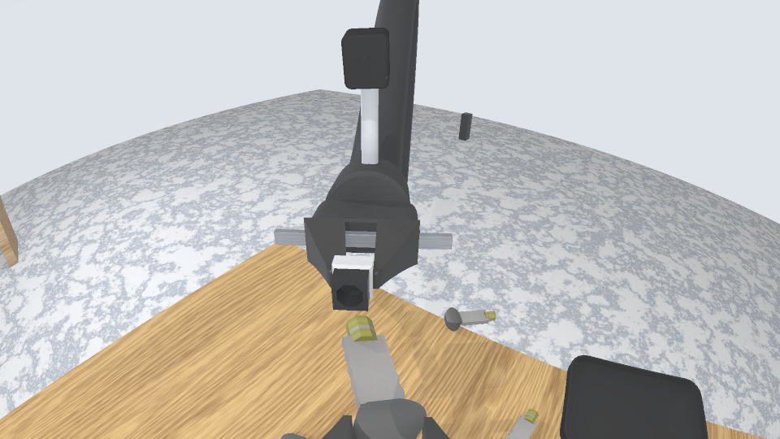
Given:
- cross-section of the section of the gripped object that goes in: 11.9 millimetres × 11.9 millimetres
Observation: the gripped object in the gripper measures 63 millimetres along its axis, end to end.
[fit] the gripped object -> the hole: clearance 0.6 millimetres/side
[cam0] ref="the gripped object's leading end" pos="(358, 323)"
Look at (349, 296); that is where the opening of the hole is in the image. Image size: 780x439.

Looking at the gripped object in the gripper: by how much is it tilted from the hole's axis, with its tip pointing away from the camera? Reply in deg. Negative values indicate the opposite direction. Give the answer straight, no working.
-6
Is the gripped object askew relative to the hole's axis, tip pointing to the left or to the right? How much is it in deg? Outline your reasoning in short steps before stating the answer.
Tip at (358, 323)
50 mm back along its center line: (385, 415)
If it were straight, that would be at (347, 408)
The difference has a component of 40.1 px to the right
At about 2.71 px/mm, that's 40.1 / 2.71 = 14.8 mm
Its back end leans asin(14.8 / 50) = 17° that way, so its tip points to the left
=> 17° left
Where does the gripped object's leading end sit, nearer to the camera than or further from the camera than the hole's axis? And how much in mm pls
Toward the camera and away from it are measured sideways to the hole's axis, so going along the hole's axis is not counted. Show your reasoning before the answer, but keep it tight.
Tip at (358, 323), hole at (349, 296)
Gap along the axis ≈ 12.6 mm
Pushed straight in, it lands at (360, 307)
Its miss has a component of 9.2 px further from the camera
Scale that way ≈ 1.6 px/mm
Offset = 9.2 / 1.6 = 5.7 mm
=> 5.7 mm further
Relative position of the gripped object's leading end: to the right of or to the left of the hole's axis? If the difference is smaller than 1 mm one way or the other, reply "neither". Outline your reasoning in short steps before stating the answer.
Tip at (358, 323), hole at (349, 296)
Gap along the axis ≈ 12.6 mm
Pushed straight in, it lands at (360, 307)
Its miss has a component of 12.9 px to the right
Scale that way ≈ 2.02 px/mm
Offset = 12.9 / 2.02 = 6.4 mm
=> Right
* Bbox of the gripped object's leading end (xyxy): [346, 315, 370, 331]
